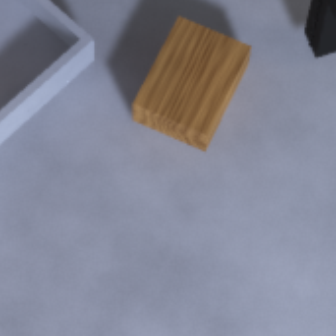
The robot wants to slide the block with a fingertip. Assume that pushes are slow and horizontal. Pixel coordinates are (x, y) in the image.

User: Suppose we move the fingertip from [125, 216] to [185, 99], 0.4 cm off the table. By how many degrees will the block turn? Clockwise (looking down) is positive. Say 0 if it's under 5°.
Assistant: 0
